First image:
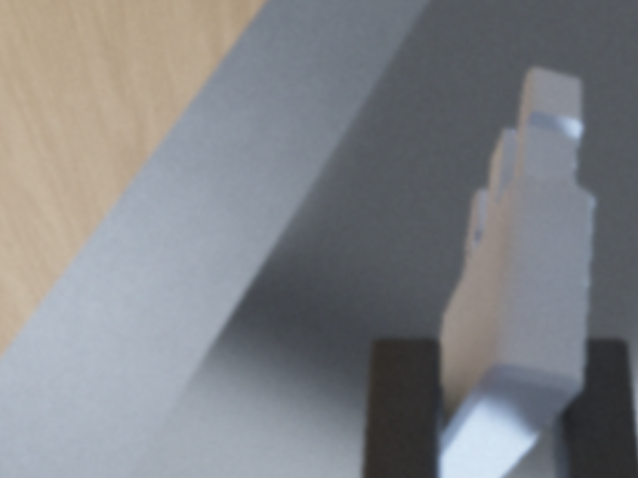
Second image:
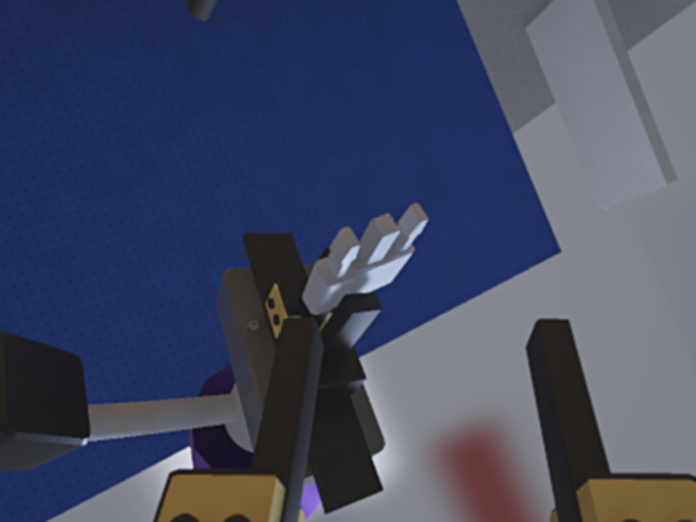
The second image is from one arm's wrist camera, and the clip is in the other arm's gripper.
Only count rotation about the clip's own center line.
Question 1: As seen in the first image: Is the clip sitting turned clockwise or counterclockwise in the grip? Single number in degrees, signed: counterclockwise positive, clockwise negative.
-13
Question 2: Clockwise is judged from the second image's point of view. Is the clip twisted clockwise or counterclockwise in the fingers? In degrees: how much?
13 degrees counterclockwise
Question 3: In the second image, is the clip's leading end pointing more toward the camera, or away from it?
toward
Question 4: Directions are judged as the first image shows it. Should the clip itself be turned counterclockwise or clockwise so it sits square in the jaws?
counterclockwise
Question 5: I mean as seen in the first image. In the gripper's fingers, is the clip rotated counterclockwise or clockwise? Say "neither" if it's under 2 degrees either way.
clockwise
